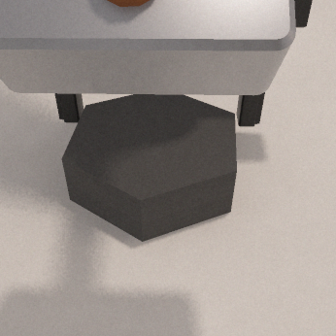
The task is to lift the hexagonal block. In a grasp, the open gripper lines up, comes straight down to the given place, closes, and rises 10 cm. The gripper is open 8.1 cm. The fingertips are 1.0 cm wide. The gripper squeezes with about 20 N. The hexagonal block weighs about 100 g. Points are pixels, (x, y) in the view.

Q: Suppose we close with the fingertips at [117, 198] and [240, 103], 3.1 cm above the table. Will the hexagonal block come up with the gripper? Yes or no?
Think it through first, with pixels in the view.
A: Way in: clear.
Between the pads: nothing. They close 0.7 cm short of it.
Answer: No
